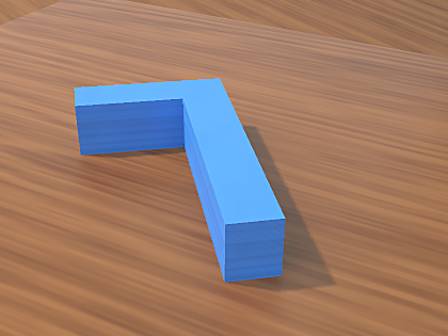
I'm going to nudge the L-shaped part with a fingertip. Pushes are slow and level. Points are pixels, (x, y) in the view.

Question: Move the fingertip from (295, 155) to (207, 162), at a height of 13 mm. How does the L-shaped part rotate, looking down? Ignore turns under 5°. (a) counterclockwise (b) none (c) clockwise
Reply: c

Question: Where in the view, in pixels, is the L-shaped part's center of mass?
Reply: (193, 150)

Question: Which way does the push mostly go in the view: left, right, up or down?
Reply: left
